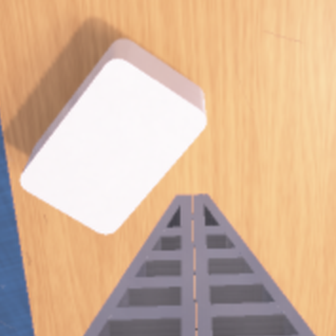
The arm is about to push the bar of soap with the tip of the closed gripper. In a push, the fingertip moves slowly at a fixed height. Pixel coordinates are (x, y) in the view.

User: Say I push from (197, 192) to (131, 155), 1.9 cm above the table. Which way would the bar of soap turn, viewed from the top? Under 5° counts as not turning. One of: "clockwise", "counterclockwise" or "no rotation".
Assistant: no rotation

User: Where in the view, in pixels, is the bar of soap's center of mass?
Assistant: (114, 137)

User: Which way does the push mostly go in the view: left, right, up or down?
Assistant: left
